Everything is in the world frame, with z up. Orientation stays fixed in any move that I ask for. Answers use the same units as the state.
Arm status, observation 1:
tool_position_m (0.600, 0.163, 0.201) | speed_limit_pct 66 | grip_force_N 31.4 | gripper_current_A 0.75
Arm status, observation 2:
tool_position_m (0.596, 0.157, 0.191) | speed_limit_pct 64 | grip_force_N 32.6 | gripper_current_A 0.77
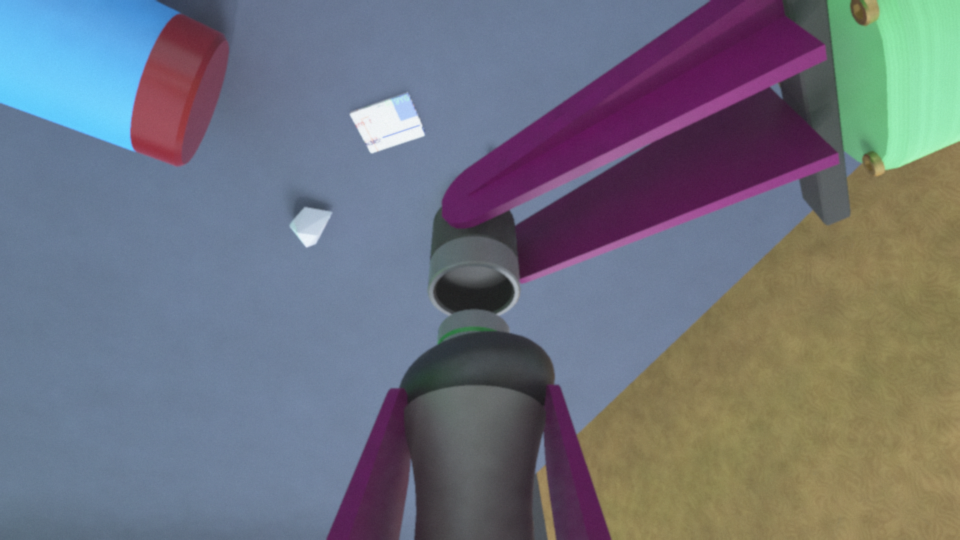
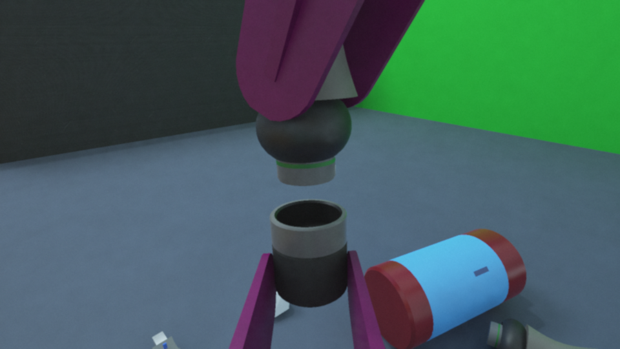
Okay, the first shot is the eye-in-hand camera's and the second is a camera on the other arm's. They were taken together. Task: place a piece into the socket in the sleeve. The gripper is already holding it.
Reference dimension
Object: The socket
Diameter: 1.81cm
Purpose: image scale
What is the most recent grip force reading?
32.6 N
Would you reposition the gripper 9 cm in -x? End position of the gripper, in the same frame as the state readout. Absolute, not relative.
(0.506, 0.157, 0.191)
